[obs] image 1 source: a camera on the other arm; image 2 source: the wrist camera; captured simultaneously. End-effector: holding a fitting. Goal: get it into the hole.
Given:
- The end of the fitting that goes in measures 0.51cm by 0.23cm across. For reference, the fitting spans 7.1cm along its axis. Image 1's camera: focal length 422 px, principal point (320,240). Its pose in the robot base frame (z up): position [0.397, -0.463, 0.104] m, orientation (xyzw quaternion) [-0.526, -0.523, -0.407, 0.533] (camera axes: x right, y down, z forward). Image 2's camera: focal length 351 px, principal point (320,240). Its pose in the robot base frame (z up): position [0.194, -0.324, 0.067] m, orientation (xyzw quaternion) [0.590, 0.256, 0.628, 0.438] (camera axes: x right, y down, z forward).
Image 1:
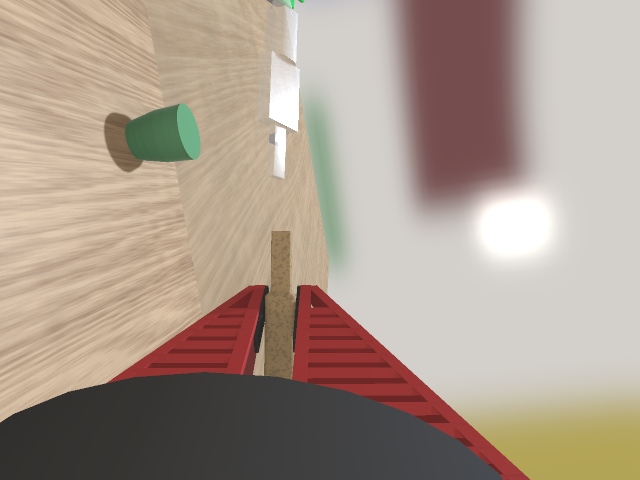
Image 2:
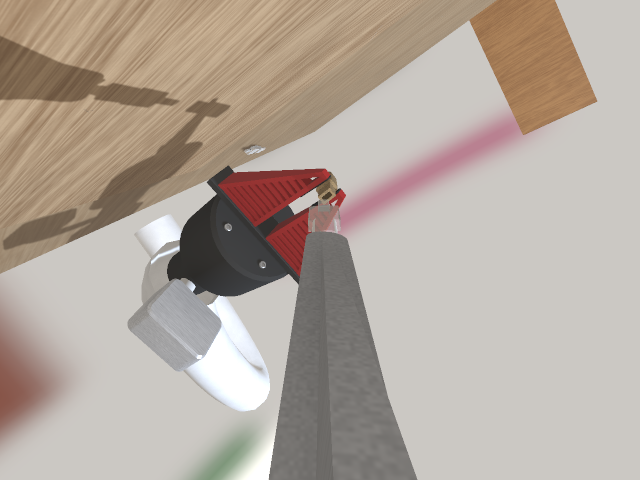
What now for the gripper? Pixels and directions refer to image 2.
Roll the fitting 36° counterclockwise, as seen from its tail end. Move the fitting 1.6 mm right and 1.0 mm down in the image. Then push it straight in.
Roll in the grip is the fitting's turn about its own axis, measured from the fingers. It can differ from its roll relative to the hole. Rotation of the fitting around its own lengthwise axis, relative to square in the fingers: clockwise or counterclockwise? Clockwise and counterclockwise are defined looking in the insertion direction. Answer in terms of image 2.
counterclockwise
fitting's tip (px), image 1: (276,177)
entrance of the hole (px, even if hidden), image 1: (282,232)
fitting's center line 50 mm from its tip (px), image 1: (282,16)
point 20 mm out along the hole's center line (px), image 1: (282,164)
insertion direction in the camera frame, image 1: [0.00, 0.99, -0.12]
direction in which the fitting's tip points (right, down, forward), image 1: [-0.02, 0.99, -0.12]
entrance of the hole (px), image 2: (326,196)
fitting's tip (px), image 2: (323,201)
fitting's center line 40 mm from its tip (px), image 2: (324,229)
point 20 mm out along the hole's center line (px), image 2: (326,206)
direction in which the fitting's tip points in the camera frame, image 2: [0.00, -0.36, 0.93]
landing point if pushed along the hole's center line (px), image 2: (323,194)
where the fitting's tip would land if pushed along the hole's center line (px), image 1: (275,232)
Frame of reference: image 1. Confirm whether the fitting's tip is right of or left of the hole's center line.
left
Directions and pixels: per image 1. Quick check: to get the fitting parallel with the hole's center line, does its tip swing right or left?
right
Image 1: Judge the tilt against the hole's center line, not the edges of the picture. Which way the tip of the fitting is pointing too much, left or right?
It points too much to the left.
